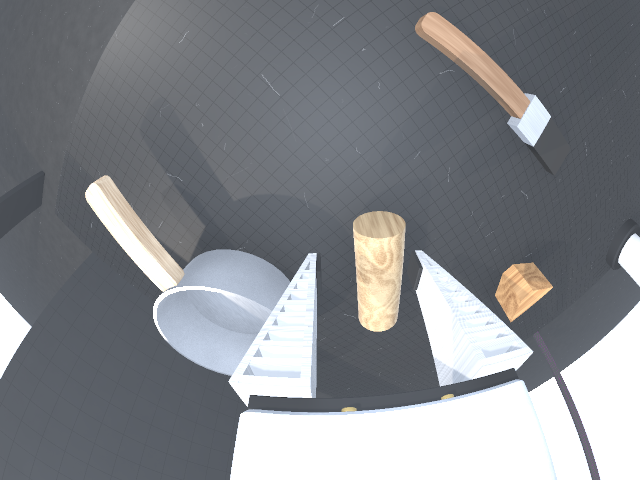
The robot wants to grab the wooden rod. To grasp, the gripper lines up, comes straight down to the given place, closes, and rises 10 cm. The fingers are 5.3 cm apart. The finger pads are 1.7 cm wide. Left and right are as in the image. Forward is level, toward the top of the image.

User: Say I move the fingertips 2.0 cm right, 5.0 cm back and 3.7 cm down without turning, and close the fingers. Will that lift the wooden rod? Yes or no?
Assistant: Yes

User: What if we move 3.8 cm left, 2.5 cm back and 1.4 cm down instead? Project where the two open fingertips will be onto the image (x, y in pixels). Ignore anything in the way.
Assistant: (266, 279) and (342, 278)

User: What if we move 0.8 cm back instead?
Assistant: (321, 275) and (406, 272)

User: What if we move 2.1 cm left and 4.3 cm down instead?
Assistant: (291, 227) and (364, 225)
